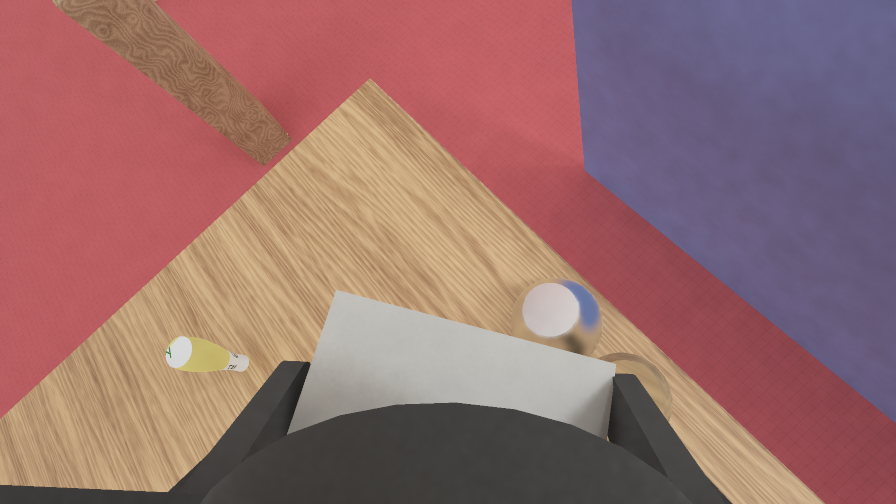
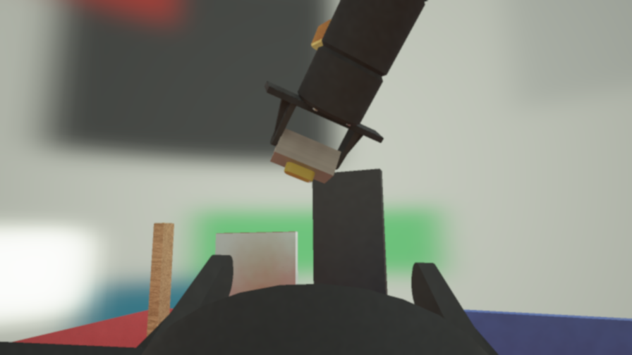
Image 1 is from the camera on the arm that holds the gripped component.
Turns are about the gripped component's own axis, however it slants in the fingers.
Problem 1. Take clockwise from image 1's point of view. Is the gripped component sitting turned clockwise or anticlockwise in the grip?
clockwise
